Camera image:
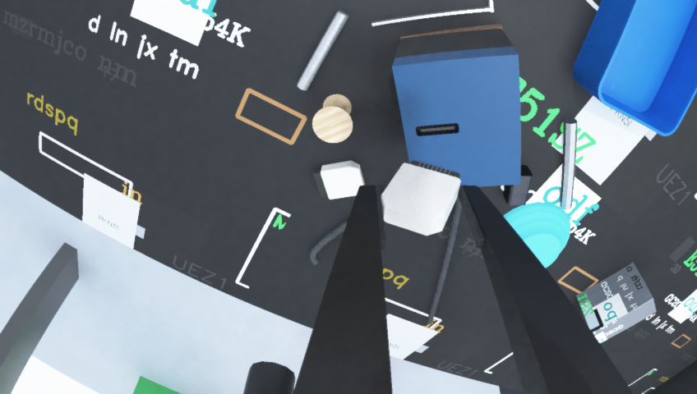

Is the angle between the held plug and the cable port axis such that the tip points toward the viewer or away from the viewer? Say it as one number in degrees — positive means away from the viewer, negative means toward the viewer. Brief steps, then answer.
Tip at [435, 171]
30 mm back along its center line: [413, 209]
If it were straight, that would be at [432, 209]
The difference has a component of 3.1 px away from the viewer
At about 1.85 px/mm, that's 3.1 / 1.85 = 1.7 mm
Its tail end leans asin(1.7 / 30) = 3° that way, so its tip points toward the viewer
Final answer: -3

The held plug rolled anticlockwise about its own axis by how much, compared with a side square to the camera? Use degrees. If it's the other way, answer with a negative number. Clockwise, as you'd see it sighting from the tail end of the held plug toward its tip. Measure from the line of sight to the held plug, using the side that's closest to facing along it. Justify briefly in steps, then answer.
Across its tip, its midline runs from [411, 164] to [459, 178]
Square to the camera, that would run from [412, 158] to [457, 183]
So it's rolled about 17° anticlockwise
Final answer: 17

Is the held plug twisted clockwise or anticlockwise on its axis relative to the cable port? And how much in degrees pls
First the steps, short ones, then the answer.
Across its tip, its midline runs from [411, 164] to [459, 178]
Matched to the cable port, that would run from [411, 168] to [459, 173]
So it's rolled about 13° clockwise
Final answer: 13 degrees clockwise

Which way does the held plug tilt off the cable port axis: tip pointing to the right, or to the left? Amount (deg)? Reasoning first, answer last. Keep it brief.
Tip at [435, 171]
30 mm back along its center line: [413, 209]
If it were straight, that would be at [432, 209]
The difference has a component of 19.6 px to the left
At about 2.36 px/mm, that's 19.6 / 2.36 = 8.3 mm
Its tail end leans asin(8.3 / 30) = 16° that way, so its tip points to the right
Final answer: 16 degrees right

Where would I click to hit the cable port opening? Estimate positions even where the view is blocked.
[437, 129]

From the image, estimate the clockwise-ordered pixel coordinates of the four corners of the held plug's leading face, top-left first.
[411, 159], [460, 173], [458, 182], [410, 169]

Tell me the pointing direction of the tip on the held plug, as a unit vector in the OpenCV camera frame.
[0.46, -0.60, 0.65]

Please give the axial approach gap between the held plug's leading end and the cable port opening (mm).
44.6

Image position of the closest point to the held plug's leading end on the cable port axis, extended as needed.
[435, 171]

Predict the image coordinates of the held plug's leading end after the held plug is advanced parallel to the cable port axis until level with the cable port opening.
[437, 129]
